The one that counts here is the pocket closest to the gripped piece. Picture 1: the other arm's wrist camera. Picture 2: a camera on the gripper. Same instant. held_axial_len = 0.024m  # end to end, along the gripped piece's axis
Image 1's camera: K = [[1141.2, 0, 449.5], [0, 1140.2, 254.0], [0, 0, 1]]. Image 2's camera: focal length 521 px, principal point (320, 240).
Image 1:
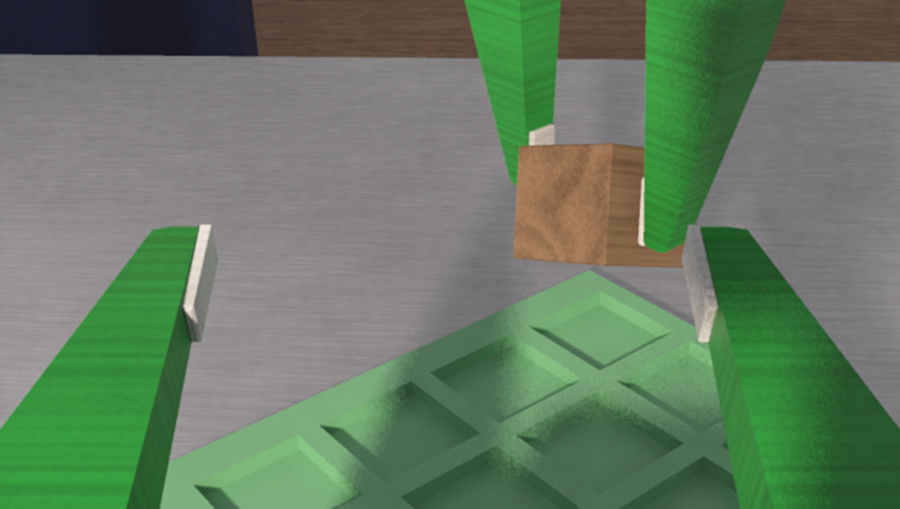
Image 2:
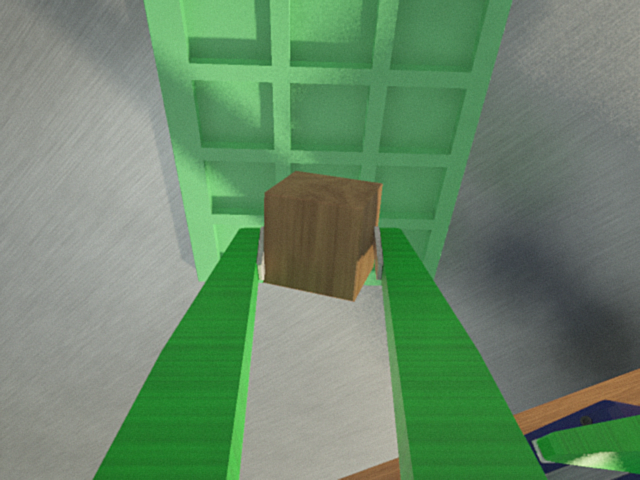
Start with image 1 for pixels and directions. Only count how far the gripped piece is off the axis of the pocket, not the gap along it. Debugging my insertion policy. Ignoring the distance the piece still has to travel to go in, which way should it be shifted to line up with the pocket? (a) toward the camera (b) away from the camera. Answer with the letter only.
b
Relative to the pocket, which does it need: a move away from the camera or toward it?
away
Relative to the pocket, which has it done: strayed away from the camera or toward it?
toward
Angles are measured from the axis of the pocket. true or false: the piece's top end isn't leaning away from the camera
false
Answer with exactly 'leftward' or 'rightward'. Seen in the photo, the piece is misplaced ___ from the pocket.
leftward
